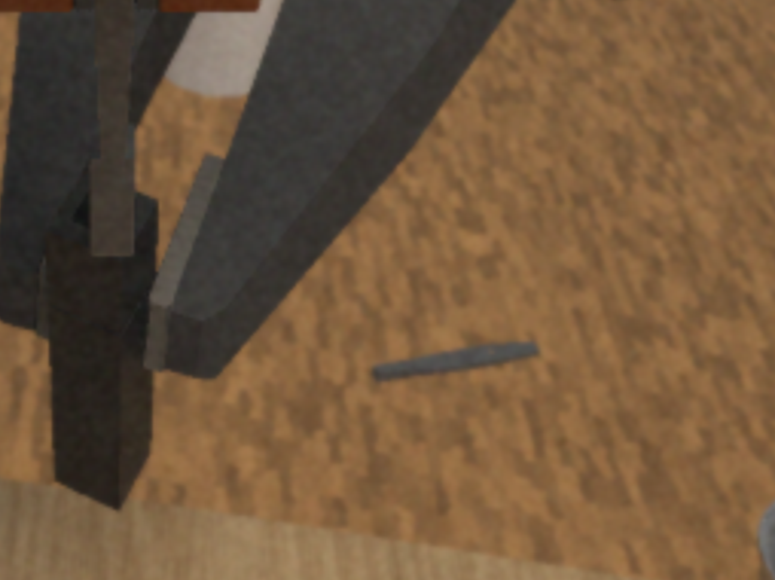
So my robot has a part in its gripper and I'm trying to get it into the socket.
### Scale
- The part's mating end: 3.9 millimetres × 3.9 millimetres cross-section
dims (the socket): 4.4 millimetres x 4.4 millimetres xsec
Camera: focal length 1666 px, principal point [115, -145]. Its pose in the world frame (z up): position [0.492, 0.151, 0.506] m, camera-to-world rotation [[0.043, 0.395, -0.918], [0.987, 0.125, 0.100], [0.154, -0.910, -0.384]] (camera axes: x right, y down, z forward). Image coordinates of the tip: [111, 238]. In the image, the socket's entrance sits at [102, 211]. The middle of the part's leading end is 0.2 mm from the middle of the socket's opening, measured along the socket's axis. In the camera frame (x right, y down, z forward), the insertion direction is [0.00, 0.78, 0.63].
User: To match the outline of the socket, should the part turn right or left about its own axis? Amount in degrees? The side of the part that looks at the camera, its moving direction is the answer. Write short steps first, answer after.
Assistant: Across its tip, its midline runs from [90, 238] to [133, 239]
Matched to the socket, that would run from [92, 231] to [131, 247]
So it's rolled about 27° right
Answer: Left, 27°

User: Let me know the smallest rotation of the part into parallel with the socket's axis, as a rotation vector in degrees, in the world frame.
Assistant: [0, 0, 0]

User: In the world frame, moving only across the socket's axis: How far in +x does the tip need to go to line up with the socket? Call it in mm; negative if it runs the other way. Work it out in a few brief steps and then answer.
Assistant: Move right ≈ -0.8 mm, along [0.04, 0.99, 0.15]
Move away from the camera ≈ 3.2 mm, along [-0.96, 0.00, 0.27]
x: -0.8 × 0.04 + 3.2 × -0.96 = -3.1 mm
Answer: -3.1

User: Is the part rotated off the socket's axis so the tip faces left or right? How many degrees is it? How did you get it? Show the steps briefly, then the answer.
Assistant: Tip at [111, 238]
20 mm back along its center line: [113, 86]
If it were straight, that would be at [112, 85]
The difference has a component of 1.2 px right
At about 12.14 px/mm, that's 1.2 / 12.14 = 0.1 mm
Its tail end leans asin(0.1 / 20) = 0° that way
Answer: 0°

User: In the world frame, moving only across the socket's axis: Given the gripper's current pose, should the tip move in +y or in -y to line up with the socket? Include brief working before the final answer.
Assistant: Move right ≈ -0.8 mm, along [0.04, 0.99, 0.15]
Move away from the camera ≈ 3.2 mm, along [-0.96, 0.00, 0.27]
y: -0.8 × 0.99 + 3.2 × 0.0 = -0.8 mm
Answer: -y

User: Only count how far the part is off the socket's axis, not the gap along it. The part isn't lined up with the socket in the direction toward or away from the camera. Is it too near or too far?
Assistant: Too near

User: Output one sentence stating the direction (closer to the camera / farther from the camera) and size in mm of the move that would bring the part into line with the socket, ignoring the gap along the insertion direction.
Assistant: Move it 3.2 mm farther from the camera.

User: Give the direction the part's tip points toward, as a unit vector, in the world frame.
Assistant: [-0.28, 0.15, -0.95]
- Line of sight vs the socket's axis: 39°
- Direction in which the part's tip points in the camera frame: [-0.01, 0.77, 0.63]
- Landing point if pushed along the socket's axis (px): [111, 240]
